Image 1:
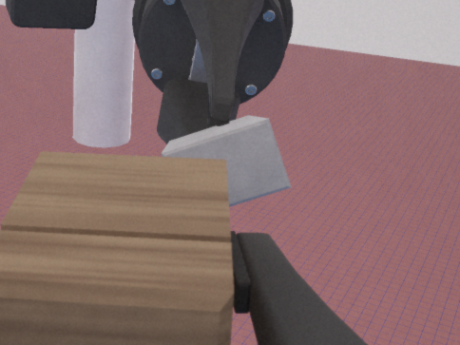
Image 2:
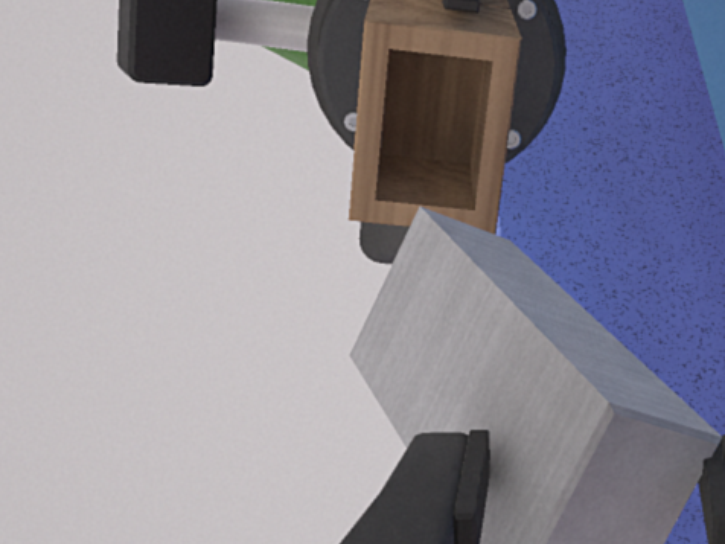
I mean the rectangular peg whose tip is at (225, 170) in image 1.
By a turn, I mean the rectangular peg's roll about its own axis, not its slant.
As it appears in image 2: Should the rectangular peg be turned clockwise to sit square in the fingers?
no
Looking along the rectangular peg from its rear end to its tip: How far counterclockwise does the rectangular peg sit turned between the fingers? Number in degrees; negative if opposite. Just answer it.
-30
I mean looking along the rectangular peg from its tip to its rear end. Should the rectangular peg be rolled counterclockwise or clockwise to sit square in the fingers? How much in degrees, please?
clockwise, 30°
